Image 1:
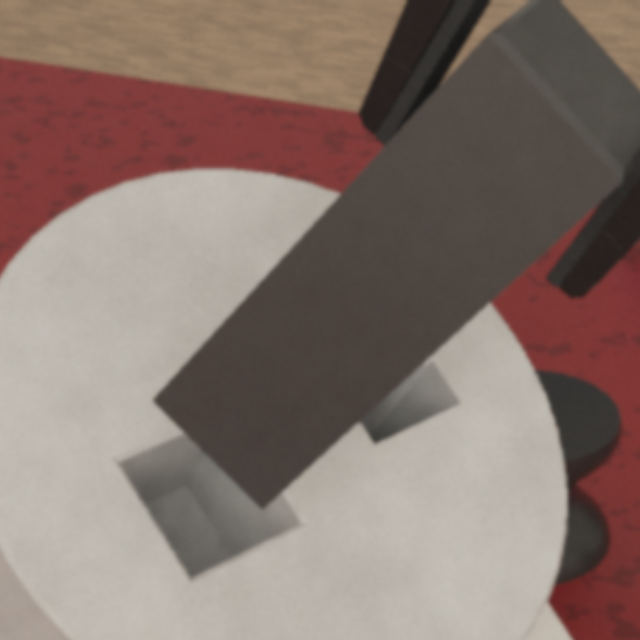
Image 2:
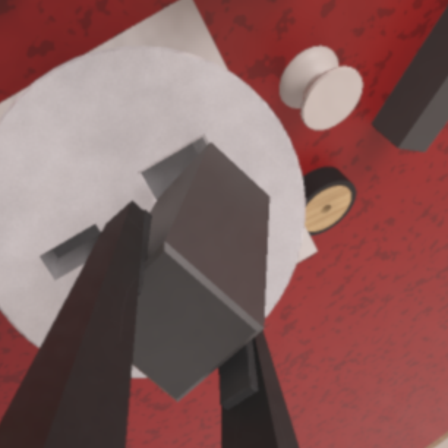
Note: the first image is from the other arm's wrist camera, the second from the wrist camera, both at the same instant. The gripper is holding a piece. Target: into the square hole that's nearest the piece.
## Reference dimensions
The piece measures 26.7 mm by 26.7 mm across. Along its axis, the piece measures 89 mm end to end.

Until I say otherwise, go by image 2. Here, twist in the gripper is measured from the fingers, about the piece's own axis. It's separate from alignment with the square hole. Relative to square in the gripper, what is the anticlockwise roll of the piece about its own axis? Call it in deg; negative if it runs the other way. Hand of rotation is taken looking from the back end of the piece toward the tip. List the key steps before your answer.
Across its tip, its midline runs from (186,171) to (239,220)
Square in the fingers, that would run from (189,169) to (237,222)
So it's rolled about 6° anticlockwise
=> 6

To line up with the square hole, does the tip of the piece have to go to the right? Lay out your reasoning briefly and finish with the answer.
Tip at (213,196), square hole at (189,185)
Gap along the axis ≈ 28.1 mm
Pushed straight in, it lands at (197,185)
Its miss has a component of 8.6 px to the right
Scale that way ≈ 2.58 px/mm
Offset = 8.6 / 2.58 = 3.3 mm
=> No

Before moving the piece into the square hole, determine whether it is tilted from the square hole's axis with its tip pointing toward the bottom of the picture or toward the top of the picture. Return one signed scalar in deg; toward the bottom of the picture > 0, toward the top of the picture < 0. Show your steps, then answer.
Tip at (213,196)
50 mm back along its center line: (194,254)
If it were straight, that would be at (255,223)
The difference has a component of 31.7 px toward the bottom of the picture
At about 3.76 px/mm, that's 31.7 / 3.76 = 8.4 mm
Its back end leans asin(8.4 / 50) = 10° that way, so its tip points toward the top of the picture
=> -10

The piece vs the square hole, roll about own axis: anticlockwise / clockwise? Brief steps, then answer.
Across its tip, its midline runs from (186,171) to (239,220)
Matched to the square hole, that would run from (196,164) to (230,226)
So it's rolled about 20° anticlockwise
=> Anticlockwise

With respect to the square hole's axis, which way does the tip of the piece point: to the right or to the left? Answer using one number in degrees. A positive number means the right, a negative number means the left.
18
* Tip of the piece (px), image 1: (238,424)
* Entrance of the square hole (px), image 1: (212,491)
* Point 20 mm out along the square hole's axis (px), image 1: (242,446)
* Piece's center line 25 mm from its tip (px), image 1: (320,342)
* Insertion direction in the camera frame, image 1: [-0.37, 0.34, 0.87]
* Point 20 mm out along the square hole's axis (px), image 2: (199,192)
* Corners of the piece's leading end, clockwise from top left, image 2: (211,145), (265,195), (215,243), (163,196)
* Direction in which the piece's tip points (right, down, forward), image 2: [0.15, -0.40, 0.91]
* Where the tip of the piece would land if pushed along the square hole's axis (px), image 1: (196,489)

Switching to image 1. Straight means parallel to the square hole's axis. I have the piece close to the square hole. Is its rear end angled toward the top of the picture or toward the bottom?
Top

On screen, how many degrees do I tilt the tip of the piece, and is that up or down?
11°, up
